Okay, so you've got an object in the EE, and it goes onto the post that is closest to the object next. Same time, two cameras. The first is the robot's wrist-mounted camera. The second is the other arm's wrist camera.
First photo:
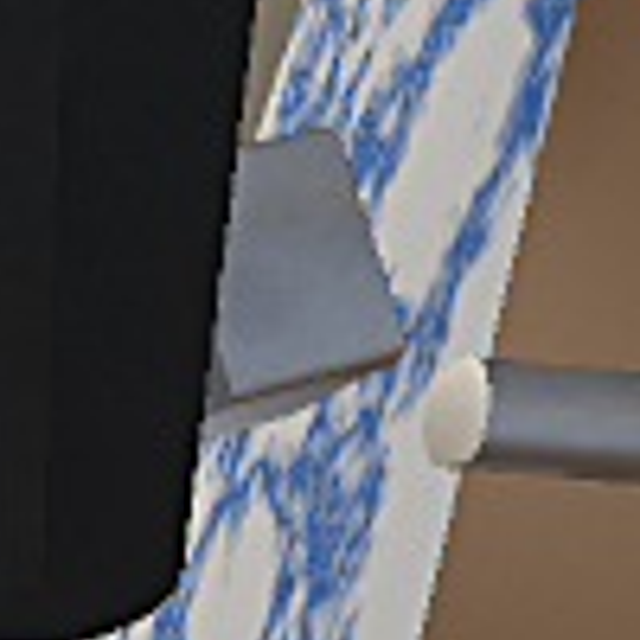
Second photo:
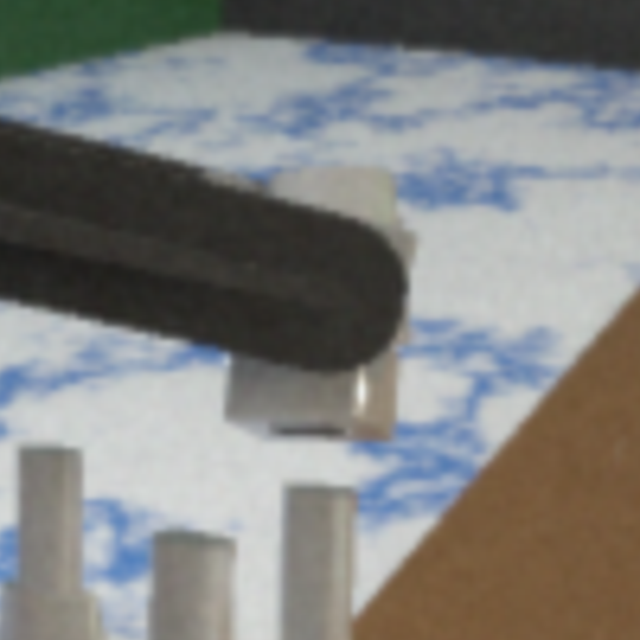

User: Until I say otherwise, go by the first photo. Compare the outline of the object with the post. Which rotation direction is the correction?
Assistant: Clockwise
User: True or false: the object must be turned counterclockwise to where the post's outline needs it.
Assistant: False
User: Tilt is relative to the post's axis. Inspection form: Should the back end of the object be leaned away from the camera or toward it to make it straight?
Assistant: The back end should be leaned 11.3° away from the camera.
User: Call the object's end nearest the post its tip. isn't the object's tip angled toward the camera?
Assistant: no
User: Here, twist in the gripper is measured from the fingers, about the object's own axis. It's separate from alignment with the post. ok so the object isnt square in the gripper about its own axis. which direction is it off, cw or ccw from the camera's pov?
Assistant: cw
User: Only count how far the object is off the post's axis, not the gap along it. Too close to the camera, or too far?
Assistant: Too far.
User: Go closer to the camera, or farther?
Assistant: Closer.
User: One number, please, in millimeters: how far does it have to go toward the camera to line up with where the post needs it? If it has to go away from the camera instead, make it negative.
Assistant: +3.6 mm
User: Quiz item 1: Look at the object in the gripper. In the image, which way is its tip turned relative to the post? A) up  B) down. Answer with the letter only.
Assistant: A
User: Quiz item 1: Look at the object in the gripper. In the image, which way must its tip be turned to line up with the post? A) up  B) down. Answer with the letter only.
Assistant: B
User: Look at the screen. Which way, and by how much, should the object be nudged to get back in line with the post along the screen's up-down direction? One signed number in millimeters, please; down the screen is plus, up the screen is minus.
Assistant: +7.8 mm
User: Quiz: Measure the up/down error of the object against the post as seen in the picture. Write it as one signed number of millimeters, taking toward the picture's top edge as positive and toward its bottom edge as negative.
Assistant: +7.8 mm
